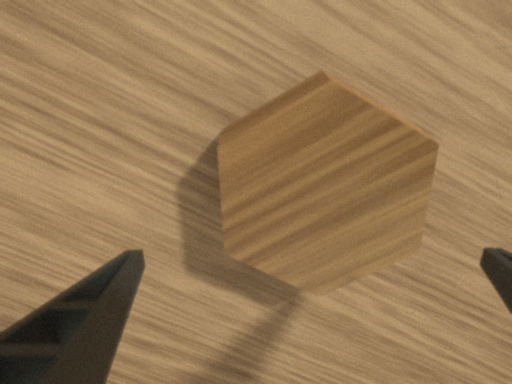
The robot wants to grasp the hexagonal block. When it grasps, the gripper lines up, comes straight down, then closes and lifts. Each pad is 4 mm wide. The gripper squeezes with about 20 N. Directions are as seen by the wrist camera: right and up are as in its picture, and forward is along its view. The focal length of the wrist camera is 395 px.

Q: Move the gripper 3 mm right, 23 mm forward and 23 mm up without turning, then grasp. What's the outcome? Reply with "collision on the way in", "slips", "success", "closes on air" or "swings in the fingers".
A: success

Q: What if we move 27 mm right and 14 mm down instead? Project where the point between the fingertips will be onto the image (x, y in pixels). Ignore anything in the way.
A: [439, 326]

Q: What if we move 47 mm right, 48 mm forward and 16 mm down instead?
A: [432, 282]

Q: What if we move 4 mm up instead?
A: [311, 239]

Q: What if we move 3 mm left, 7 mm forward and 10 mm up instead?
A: [293, 205]
